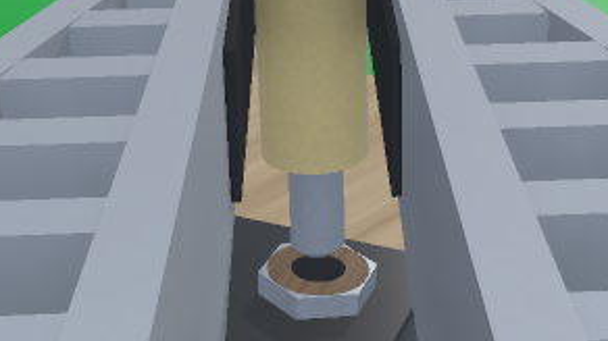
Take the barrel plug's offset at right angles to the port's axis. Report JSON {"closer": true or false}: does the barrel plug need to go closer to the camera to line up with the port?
{"closer": false}
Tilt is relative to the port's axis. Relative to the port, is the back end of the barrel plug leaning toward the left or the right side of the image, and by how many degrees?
Toward the left side, 4.0 degrees
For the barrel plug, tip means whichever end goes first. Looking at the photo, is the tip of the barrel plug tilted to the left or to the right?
To the right.
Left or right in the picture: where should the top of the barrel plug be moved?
Right
